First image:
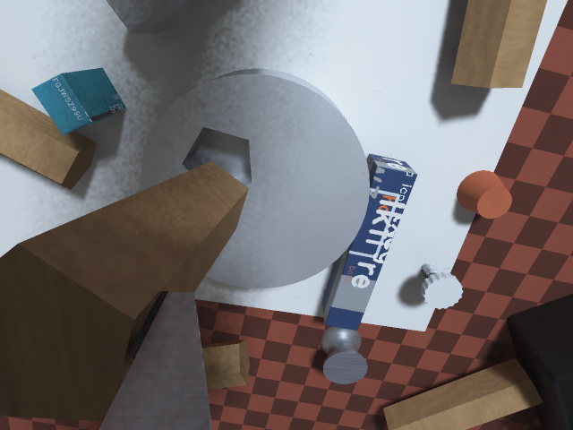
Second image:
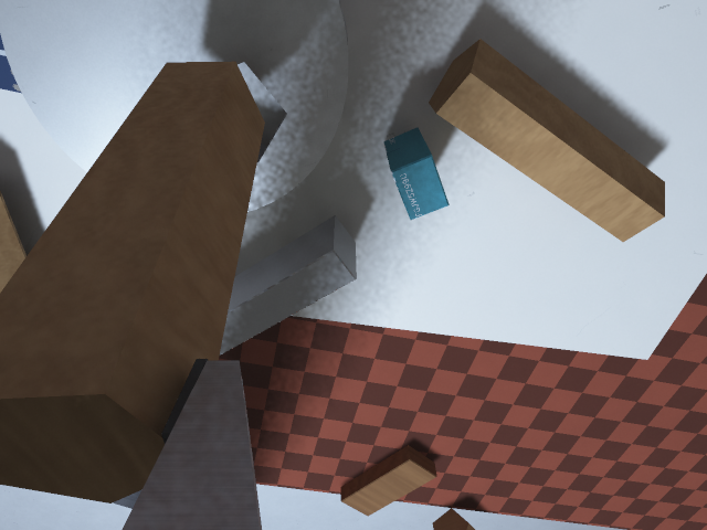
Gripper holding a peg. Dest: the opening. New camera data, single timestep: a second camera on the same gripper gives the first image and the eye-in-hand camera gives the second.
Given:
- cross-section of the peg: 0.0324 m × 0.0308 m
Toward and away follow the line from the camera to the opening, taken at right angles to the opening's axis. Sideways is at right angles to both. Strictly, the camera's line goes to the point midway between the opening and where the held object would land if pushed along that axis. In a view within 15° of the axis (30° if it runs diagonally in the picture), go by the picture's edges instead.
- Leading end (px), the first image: (213,199)
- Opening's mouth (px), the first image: (219,162)
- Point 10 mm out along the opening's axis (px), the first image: (215,169)
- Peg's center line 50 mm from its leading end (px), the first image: (174,231)
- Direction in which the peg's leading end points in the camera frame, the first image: [0.06, -0.25, 0.97]
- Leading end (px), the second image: (210,107)
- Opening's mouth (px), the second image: (236,115)
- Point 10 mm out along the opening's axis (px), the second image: (230,122)
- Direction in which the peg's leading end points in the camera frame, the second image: [-0.06, -0.67, 0.74]
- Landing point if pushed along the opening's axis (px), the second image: (229,91)
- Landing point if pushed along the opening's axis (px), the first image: (223,179)

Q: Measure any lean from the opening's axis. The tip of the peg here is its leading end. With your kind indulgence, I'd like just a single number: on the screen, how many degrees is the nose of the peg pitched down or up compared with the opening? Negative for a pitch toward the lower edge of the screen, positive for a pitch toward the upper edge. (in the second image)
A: +10.7°

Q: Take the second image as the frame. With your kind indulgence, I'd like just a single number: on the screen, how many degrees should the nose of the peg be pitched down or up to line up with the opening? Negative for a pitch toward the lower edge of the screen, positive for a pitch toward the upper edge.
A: -10.7°

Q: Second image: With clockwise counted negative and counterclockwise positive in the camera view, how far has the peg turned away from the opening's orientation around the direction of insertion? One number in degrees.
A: -19.7°

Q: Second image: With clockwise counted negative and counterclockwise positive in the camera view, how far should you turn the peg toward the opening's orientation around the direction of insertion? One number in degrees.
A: +19.7°

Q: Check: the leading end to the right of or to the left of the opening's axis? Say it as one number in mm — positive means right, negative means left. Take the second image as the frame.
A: -1.2

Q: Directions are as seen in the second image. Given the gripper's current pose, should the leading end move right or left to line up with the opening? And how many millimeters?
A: Right, 1.2 mm

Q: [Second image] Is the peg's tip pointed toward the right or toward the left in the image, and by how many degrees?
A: Toward the left, 2.6°

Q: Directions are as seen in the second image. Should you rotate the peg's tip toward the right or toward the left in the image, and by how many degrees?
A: Toward the right, 2.6°

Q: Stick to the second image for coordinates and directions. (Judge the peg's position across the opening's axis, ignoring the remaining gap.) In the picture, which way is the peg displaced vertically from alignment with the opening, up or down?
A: Up

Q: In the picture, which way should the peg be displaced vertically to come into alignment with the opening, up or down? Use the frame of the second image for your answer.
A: Down

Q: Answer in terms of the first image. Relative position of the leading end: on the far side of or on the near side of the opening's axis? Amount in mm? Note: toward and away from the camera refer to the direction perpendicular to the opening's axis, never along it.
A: Far side, 6.8 mm

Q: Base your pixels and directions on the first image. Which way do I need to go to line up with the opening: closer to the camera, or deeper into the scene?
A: Closer to the camera.
